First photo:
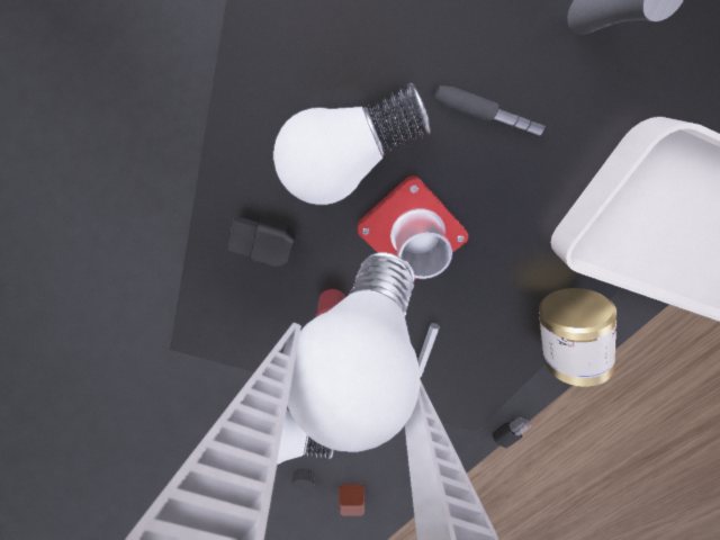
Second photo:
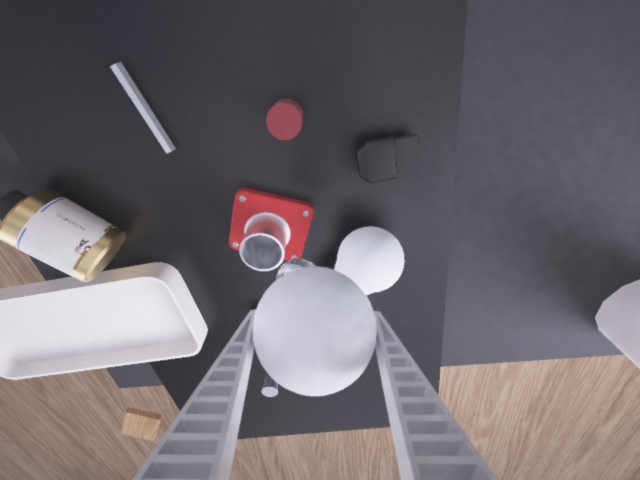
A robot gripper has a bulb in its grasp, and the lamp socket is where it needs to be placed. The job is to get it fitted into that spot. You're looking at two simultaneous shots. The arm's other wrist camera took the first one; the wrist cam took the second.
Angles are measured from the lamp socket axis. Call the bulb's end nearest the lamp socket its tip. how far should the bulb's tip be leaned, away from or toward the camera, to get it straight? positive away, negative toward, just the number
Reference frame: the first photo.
+4.9°
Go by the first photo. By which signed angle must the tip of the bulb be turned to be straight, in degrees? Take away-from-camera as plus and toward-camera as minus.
+4.9°
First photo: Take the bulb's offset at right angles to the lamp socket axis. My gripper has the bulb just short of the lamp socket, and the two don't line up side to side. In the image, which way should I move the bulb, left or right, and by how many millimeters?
Right, 20.2 mm
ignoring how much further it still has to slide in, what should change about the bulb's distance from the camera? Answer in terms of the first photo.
make it farther
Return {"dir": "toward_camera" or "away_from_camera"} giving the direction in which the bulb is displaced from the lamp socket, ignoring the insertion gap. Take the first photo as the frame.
{"dir": "toward_camera"}
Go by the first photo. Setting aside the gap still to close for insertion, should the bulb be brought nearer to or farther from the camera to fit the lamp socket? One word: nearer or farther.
farther
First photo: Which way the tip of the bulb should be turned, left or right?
It should be turned to the left.
